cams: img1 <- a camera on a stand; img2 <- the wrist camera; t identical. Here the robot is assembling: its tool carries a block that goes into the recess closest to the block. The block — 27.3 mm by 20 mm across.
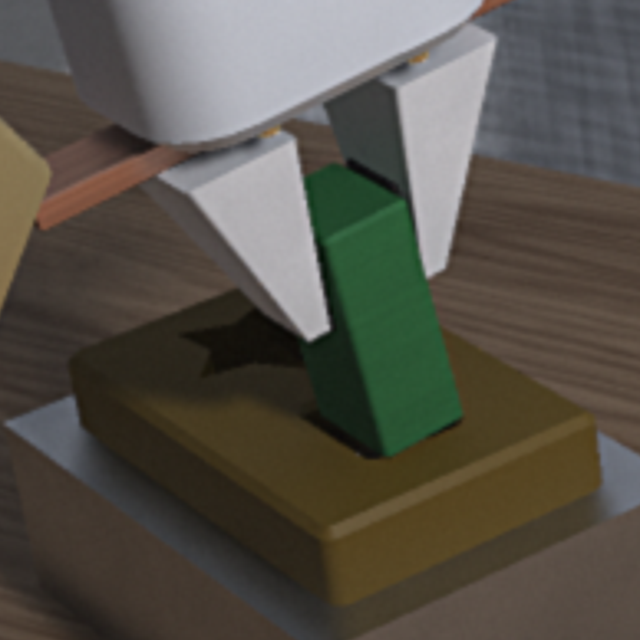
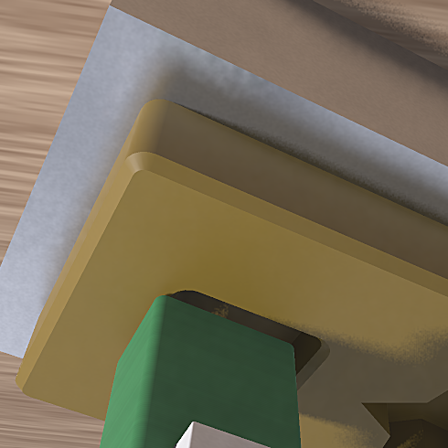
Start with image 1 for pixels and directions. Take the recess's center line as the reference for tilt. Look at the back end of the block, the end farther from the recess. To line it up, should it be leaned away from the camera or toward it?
Away
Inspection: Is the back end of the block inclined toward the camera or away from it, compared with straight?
The back end is inclined 3° toward the camera.
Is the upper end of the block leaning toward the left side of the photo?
Yes
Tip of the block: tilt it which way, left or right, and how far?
6° to the left
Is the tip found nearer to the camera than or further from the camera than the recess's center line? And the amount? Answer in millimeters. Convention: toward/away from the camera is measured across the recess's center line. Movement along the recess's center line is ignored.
Nearer, 3.9 mm
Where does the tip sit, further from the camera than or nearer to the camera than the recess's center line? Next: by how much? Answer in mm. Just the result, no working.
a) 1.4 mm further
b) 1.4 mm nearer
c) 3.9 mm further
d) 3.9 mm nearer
d
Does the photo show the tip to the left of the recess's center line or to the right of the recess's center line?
Right
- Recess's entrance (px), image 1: (379, 414)
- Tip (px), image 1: (392, 416)
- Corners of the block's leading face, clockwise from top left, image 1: (324, 415), (395, 376), (461, 418), (389, 458)
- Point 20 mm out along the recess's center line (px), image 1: (366, 331)
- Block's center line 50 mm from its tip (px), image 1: (334, 213)
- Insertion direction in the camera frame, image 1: [0.06, 0.87, 0.48]
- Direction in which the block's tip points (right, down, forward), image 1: [0.15, 0.82, 0.55]
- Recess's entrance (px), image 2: (230, 355)
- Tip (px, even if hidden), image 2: (205, 353)
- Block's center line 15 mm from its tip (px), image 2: (200, 419)
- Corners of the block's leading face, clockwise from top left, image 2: (162, 294), (290, 344), (244, 406), (122, 362)
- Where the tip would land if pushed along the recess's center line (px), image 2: (206, 348)
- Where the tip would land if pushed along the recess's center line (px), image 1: (393, 422)
